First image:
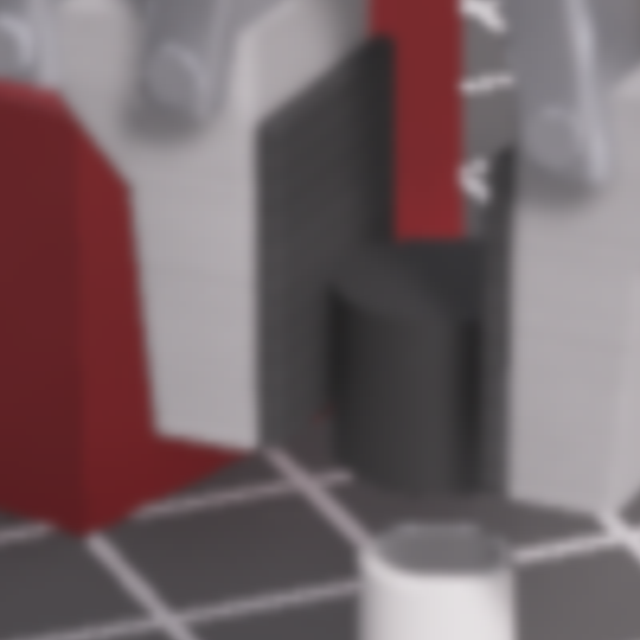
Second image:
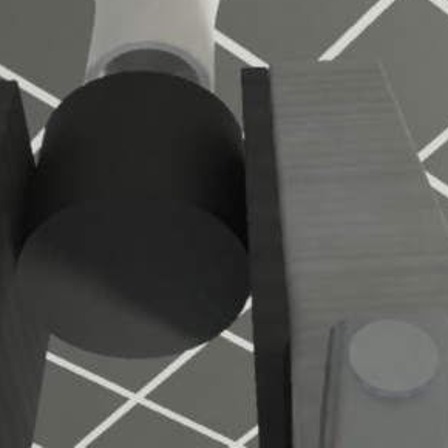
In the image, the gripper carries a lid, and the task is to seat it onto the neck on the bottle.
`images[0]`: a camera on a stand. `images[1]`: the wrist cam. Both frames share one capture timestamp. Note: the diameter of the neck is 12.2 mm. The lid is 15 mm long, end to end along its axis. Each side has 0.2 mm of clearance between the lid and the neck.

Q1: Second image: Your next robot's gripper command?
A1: It's lined up and straight, so push it straight on.
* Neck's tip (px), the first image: (437, 553)
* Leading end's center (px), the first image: (439, 452)
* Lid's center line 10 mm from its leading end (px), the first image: (440, 337)
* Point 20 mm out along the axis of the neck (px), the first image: (439, 324)
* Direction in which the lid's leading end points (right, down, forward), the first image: [0.00, 0.88, 0.47]
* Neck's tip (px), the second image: (149, 92)
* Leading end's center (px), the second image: (144, 151)
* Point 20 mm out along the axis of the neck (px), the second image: (136, 245)
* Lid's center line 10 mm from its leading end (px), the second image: (138, 233)
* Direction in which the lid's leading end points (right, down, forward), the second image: [-0.04, -0.57, 0.82]
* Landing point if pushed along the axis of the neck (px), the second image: (149, 91)
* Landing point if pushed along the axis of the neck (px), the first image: (438, 552)
